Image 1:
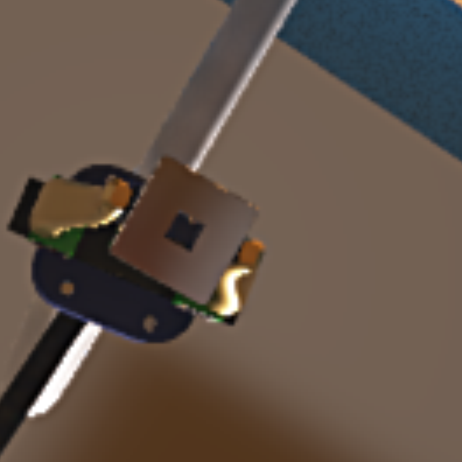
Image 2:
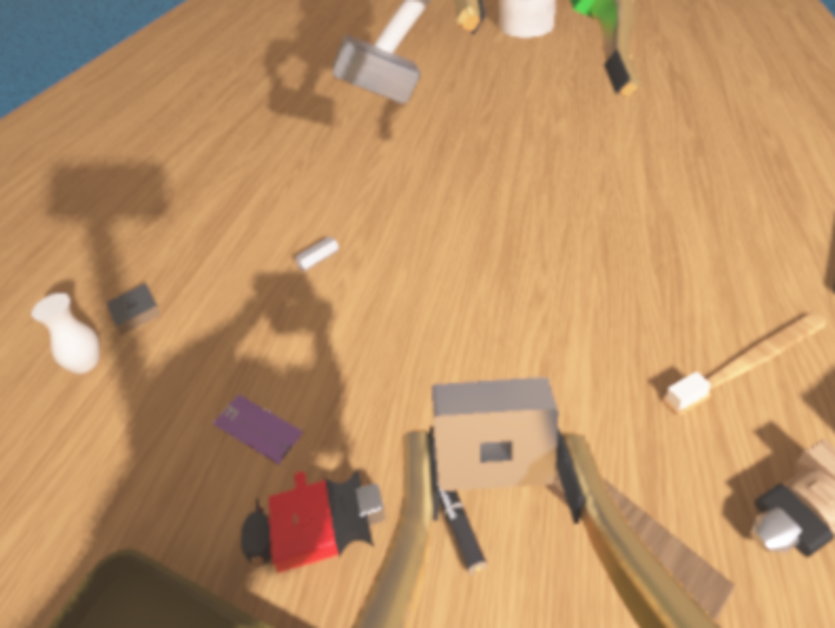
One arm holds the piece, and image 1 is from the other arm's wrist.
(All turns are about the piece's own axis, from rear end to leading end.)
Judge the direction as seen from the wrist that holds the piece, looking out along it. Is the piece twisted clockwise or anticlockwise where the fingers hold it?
Anticlockwise
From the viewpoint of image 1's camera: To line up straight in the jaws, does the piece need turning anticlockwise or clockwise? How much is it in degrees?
Anticlockwise, 6°
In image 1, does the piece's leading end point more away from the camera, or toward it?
Toward
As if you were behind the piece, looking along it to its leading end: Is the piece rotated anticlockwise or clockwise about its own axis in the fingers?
Anticlockwise
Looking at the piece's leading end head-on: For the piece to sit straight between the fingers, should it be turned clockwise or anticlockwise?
Anticlockwise
